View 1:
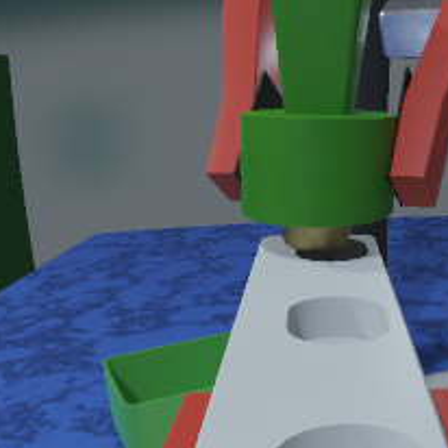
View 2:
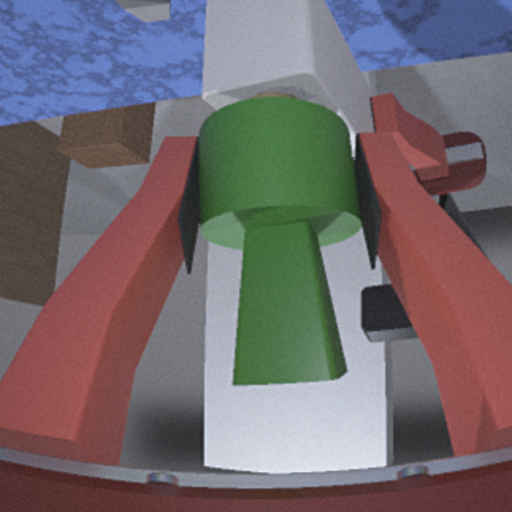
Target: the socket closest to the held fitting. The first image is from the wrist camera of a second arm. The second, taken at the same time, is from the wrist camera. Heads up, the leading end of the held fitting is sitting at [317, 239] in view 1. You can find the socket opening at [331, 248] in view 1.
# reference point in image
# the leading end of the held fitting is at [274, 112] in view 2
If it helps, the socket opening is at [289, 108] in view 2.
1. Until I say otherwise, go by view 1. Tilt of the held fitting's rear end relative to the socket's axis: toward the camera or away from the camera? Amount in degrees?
1° toward

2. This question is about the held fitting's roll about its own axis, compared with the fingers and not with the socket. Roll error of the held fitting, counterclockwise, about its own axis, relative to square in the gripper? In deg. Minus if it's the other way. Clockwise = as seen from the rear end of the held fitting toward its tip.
12

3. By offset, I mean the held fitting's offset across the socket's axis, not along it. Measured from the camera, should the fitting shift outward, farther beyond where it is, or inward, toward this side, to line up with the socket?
Inward

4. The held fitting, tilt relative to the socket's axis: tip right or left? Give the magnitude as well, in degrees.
2° left

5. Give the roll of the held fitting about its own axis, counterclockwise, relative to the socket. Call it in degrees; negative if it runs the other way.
-10

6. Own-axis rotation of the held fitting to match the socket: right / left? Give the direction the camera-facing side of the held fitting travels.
right
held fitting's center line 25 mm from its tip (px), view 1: [319, 155]
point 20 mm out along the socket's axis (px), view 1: [330, 180]
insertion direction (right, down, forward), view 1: [0.01, 0.93, 0.37]
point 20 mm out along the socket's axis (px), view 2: [292, 170]
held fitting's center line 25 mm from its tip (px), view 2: [279, 191]
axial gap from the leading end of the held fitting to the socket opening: 2 mm
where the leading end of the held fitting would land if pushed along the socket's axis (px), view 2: [273, 106]
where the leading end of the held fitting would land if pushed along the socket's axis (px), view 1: [317, 246]
